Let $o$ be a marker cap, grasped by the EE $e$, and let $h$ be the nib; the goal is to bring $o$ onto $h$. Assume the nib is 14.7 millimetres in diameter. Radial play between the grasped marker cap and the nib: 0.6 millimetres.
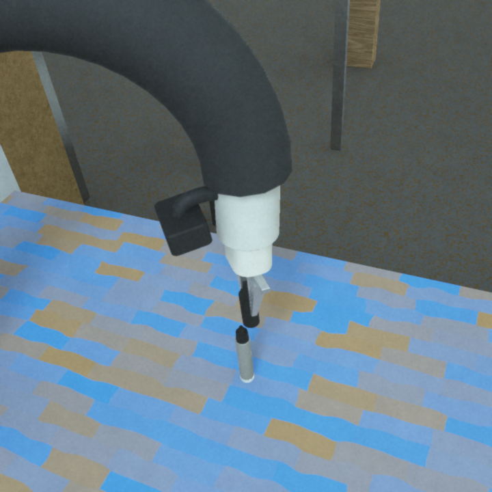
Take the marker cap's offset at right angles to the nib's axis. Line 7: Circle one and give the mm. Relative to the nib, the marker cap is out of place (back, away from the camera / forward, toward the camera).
Back, away from the camera, 5 mm

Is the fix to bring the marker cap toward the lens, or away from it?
Toward the lens, 5 mm.

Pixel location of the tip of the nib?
(240, 326)

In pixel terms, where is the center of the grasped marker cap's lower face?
(251, 321)

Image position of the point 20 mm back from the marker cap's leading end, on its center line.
(249, 309)

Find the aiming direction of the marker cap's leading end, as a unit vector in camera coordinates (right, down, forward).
[0.10, 0.76, 0.64]

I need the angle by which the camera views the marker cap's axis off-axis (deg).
42

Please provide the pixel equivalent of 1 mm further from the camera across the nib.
0.7

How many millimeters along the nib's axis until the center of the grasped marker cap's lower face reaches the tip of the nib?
1 mm

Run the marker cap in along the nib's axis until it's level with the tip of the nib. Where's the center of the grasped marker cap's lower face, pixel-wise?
(251, 322)

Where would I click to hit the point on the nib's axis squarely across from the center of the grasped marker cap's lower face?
(240, 326)

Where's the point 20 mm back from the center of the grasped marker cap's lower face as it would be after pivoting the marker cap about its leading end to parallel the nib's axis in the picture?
(249, 309)
